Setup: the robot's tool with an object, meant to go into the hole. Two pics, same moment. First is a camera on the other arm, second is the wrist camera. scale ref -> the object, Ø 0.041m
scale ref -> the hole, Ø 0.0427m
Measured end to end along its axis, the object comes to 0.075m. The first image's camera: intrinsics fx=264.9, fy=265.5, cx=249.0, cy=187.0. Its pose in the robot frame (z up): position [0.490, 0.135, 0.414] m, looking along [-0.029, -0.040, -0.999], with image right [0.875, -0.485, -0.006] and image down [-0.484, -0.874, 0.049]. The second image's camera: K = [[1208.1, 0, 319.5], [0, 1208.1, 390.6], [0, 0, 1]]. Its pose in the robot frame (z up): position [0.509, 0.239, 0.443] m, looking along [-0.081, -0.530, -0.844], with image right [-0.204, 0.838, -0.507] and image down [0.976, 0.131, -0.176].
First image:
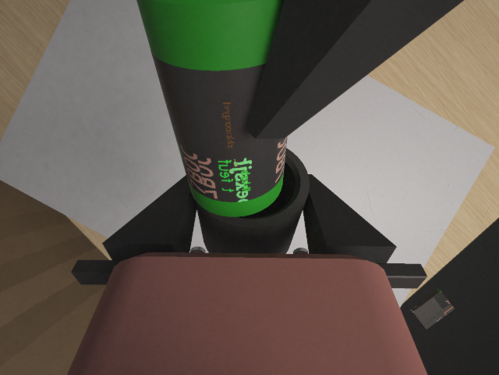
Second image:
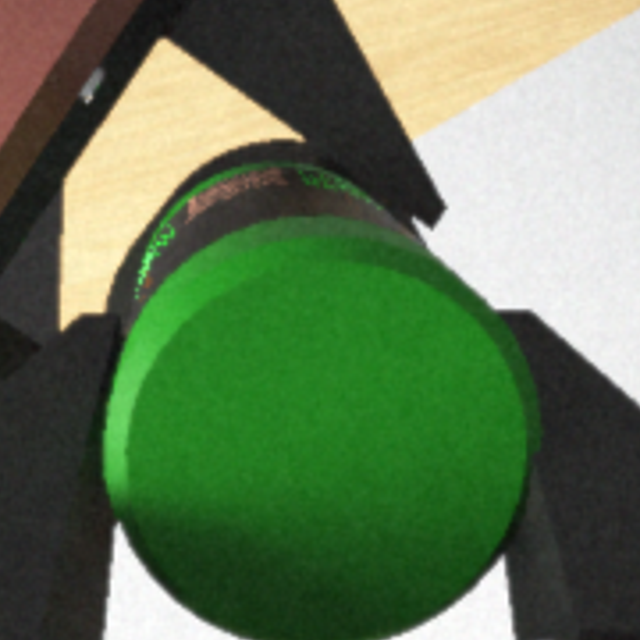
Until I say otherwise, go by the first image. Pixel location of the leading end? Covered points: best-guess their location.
[236, 182]

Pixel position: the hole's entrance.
[251, 176]

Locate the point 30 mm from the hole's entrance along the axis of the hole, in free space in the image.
[254, 124]

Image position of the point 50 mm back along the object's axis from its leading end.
[227, 72]

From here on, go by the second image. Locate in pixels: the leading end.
[276, 297]

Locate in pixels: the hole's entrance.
[279, 348]

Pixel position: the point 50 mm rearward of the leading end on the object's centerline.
[305, 388]

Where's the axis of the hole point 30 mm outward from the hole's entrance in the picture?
[275, 407]

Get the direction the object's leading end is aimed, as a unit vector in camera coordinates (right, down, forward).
[-0.10, -0.27, 0.96]

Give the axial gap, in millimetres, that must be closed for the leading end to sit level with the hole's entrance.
1.8 mm

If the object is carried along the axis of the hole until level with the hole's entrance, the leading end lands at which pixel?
[276, 295]

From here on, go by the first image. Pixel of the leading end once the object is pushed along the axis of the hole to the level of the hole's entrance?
[236, 184]

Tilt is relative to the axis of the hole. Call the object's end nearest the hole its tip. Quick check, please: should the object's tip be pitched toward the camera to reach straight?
No

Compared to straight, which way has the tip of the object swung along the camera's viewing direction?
Toward the camera

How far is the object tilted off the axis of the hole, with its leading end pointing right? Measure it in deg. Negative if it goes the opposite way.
3.6

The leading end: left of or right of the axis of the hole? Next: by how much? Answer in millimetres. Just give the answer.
left, 6.5 mm

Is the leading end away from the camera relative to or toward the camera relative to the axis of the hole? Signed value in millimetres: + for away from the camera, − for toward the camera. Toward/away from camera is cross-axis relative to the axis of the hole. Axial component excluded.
-5.3

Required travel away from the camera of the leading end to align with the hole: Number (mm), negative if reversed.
5.3

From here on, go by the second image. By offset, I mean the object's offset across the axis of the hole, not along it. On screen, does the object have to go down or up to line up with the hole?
Down

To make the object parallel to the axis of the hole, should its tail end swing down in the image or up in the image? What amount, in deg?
down, 0.9°

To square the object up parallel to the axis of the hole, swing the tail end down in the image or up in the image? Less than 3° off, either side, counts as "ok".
ok

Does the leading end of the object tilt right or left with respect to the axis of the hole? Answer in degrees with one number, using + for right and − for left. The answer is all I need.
-4.9

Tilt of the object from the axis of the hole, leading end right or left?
left
